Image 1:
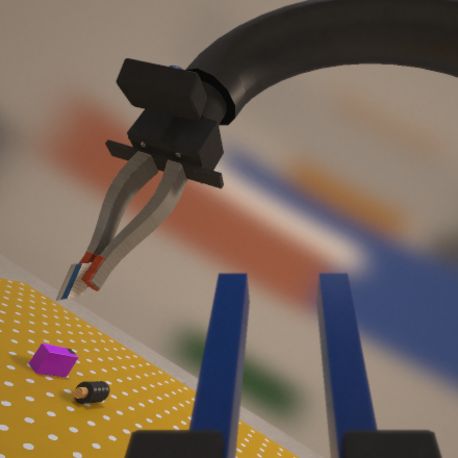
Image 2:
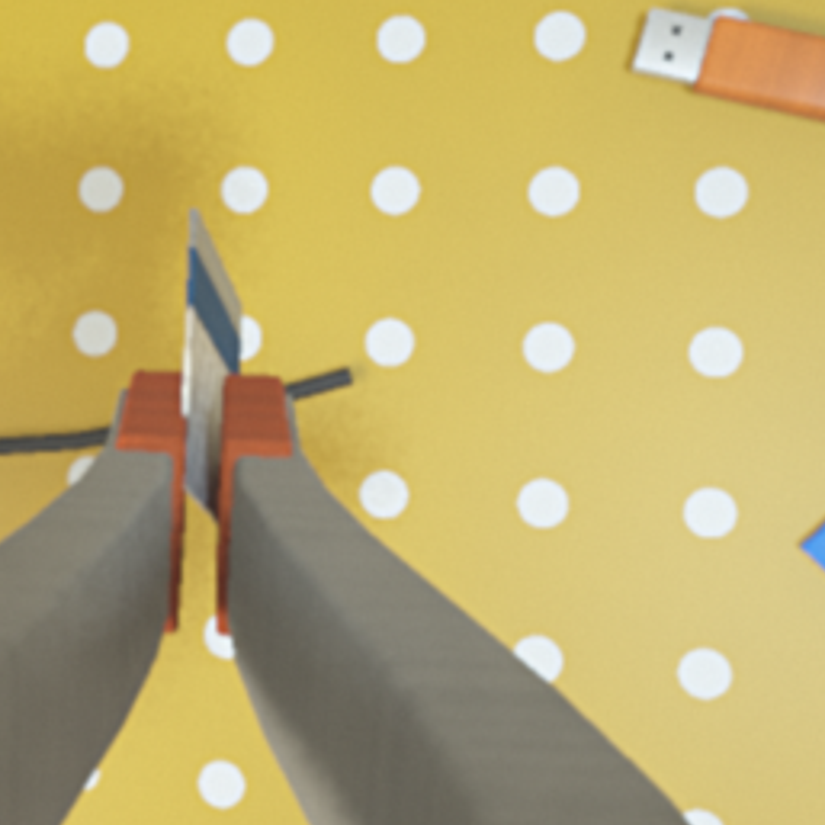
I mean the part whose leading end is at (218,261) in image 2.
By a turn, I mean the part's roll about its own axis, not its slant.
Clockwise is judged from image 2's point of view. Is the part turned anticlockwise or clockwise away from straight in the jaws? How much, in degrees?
anticlockwise, 11°
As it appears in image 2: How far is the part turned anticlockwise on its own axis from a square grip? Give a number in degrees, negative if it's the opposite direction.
11
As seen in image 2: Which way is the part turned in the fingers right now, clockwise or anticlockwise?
anticlockwise
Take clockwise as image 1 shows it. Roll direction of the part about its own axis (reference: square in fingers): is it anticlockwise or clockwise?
clockwise
